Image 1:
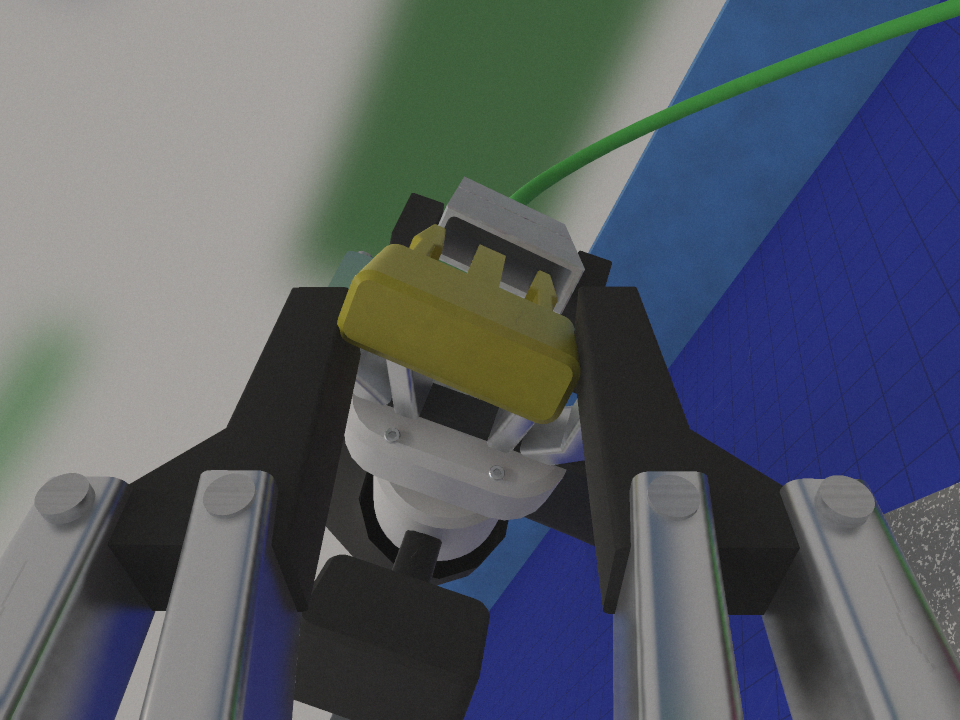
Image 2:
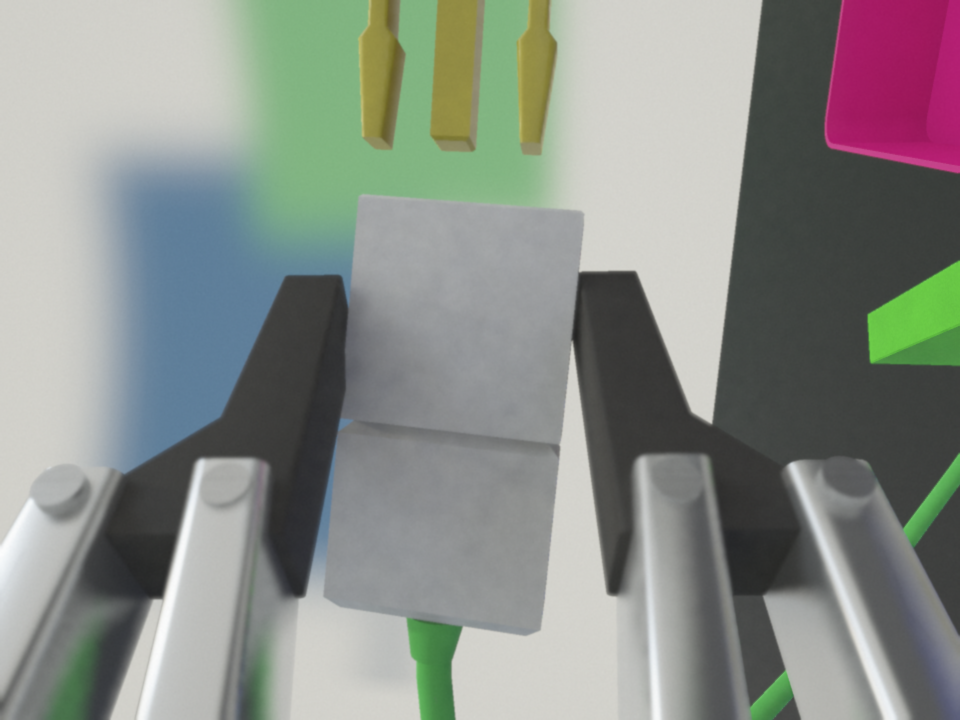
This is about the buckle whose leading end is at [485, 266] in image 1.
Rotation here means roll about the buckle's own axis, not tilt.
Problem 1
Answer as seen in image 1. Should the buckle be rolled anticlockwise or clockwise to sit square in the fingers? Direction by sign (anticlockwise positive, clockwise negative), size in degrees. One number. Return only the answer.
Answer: +24
